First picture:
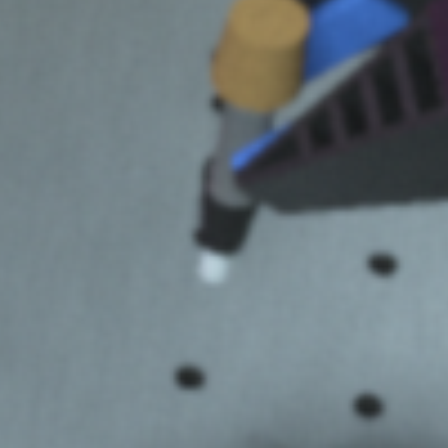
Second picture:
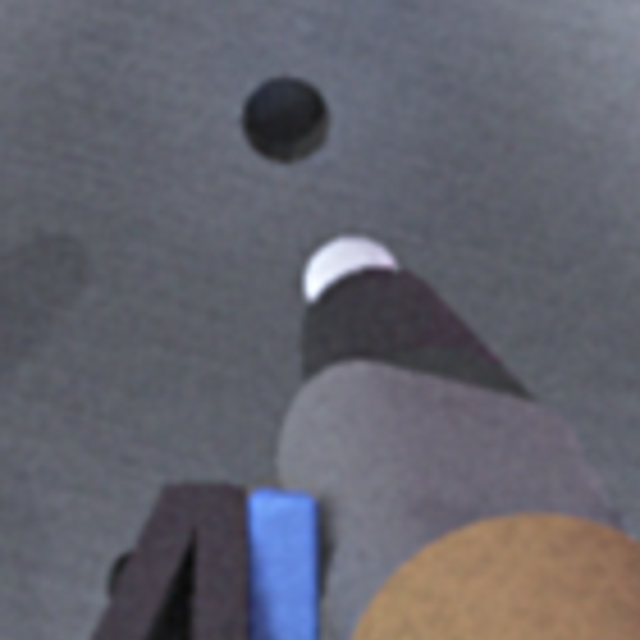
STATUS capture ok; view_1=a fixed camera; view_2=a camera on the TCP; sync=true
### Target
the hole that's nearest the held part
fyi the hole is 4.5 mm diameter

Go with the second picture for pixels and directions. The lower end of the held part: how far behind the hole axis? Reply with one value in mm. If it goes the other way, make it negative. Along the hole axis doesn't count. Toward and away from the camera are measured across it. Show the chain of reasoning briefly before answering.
The second picture: leading end at (351, 281), hole at (285, 120)
The first picture: leading end at (214, 272), hole at (189, 377)
Let g be the gap along the axis, d the offset away from the second picture's camera, and s the offset to the right in the second picture
s ≈ 1.3 mm
In the second picture it looks 7.3 mm out along the axis: 0.28 g + 0.96 d - 0.01 s = 7.3
In the first picture it looks 15.0 mm out along the axis: 0.59 g + 0.43 d + 0.68 s = 15.0
Solving: g = 23.3 mm, d = 0.8 mm
Answer: 0.8

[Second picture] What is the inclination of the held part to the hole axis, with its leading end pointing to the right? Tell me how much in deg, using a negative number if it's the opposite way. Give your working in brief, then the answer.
Leading end at (351, 281)
30 mm back along its center line: (479, 575)
If it were straight, that would be at (419, 559)
The difference has a component of 55.1 px to the right
At about 29.0 px/mm, that's 55.1 / 29.0 = 1.9 mm
Its tail end leans asin(1.9 / 30) = 4° that way, so its leading end points to the left
Answer: -4

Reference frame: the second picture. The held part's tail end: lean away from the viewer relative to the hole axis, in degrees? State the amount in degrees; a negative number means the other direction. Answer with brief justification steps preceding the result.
If it were straight, the held part would be seen about 19° from end-on
It's seen about 21° from end-on
Its tail end leans 21 - 19 = 2° away from the viewer, so its leading end points toward the viewer
Answer: 2
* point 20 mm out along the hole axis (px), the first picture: (208, 295)
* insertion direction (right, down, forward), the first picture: [-0.02, 0.55, 0.84]
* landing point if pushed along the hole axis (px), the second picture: (315, 133)
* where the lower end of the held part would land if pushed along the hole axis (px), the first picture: (192, 369)
